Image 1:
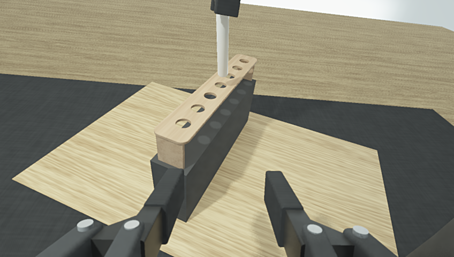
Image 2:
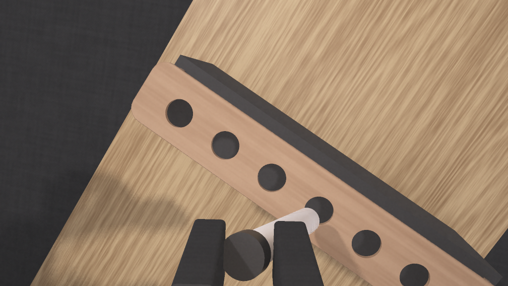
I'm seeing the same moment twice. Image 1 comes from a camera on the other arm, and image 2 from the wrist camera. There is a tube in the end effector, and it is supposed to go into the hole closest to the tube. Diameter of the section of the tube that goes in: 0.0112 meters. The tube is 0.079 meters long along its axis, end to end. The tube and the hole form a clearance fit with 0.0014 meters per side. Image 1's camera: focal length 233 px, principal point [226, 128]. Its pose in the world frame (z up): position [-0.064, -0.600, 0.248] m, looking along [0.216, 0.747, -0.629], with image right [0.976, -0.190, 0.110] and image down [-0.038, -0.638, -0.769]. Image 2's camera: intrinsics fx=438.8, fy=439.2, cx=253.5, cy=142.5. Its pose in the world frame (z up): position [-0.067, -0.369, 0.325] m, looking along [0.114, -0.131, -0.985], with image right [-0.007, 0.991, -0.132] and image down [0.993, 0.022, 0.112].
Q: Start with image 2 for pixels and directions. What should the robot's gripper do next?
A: Tilt the tube's back end 12.6° to the right and 8.6° away from the viewer, pivoting on its tip. Shift the tube 5 mm to the right. Then guide it straight in.
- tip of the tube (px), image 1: [222, 74]
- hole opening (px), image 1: [220, 85]
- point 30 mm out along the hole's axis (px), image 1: [223, 60]
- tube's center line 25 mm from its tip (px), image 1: [222, 54]
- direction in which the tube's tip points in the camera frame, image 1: [-0.01, 0.60, 0.80]
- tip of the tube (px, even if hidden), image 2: [307, 220]
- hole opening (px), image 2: [318, 210]
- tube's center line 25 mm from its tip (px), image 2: [292, 228]
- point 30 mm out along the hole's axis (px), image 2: [319, 230]
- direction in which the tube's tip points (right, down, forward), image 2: [0.35, 0.04, 0.94]
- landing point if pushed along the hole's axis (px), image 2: [307, 210]
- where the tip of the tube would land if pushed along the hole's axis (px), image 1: [221, 87]
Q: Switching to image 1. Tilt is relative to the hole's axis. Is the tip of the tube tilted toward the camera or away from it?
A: away
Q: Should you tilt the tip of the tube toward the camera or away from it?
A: toward
